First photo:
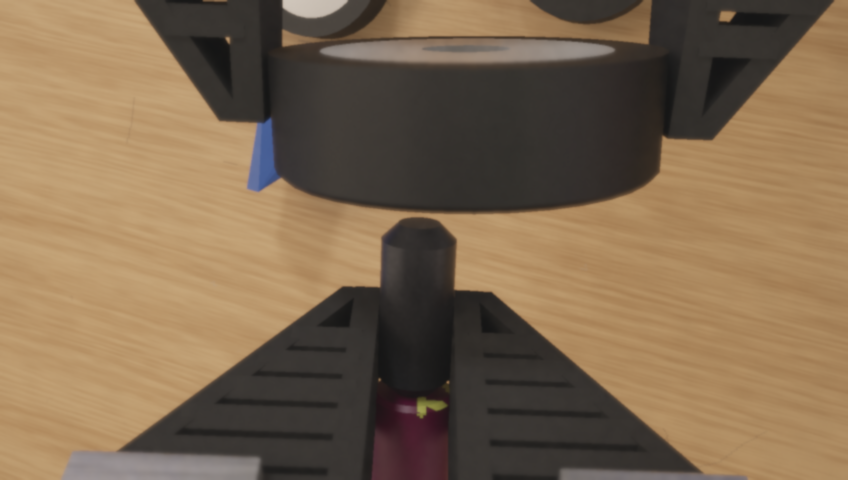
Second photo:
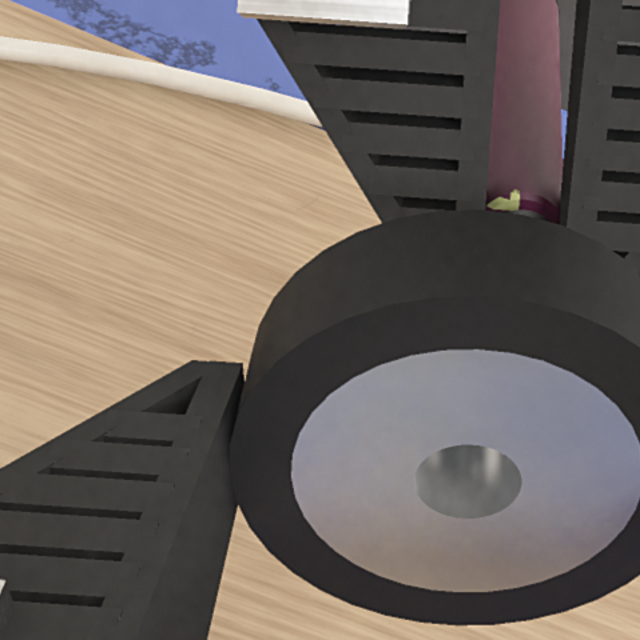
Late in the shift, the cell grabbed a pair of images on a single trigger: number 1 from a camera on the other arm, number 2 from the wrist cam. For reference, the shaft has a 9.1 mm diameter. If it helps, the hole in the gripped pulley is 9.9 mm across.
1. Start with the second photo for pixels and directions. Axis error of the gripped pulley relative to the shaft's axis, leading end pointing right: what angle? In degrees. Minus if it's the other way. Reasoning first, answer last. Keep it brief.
Leading end at (468, 385)
10 mm back along its center line: (468, 457)
If it were straight, that would be at (463, 457)
The difference has a component of 4.9 px right
At about 10.67 px/mm, that's 4.9 / 10.67 = 0.5 mm
Its back end leans asin(0.5 / 10) = 3° that way, so its leading end points left
So: -3
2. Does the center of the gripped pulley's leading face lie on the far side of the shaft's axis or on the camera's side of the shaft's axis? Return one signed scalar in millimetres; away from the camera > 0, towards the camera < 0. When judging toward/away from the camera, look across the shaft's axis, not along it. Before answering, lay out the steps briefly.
The second photo: leading end at (468, 385), shaft at (518, 348)
The first photo: leading end at (465, 165), shaft at (419, 222)
Let g be the gap along the axis, d the offset away from the second photo's camera, and s the offset to the right in the second photo
s ≈ -5.0 mm
In the second photo it looks 3.9 mm out along the axis: 0.65 g + 0.76 d + 0.02 s = 3.9
In the first photo it looks 6.8 mm out along the axis: 0.96 g + 0.28 d - 0.01 s = 6.8
Solving: g = 7.3 mm, d = -1.0 mm
So: -1.0
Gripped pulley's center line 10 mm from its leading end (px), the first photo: (465, 78)
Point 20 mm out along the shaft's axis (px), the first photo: (426, 50)
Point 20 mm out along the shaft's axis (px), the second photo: (515, 488)
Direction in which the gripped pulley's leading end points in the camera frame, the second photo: [0.00, -0.63, 0.78]
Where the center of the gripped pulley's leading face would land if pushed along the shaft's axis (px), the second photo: (471, 339)
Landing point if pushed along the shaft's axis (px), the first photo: (462, 226)
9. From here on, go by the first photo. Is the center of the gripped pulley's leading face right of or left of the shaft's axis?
Right
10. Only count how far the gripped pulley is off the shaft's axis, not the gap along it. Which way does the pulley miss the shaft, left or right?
right
